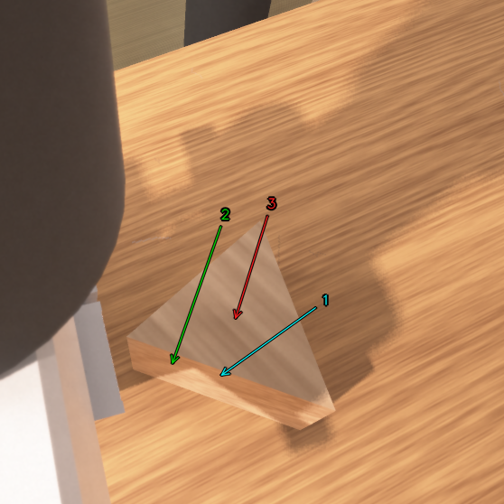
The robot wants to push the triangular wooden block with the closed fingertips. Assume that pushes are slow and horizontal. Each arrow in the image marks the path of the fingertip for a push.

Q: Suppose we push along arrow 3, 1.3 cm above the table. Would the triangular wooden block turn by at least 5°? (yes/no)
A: yes
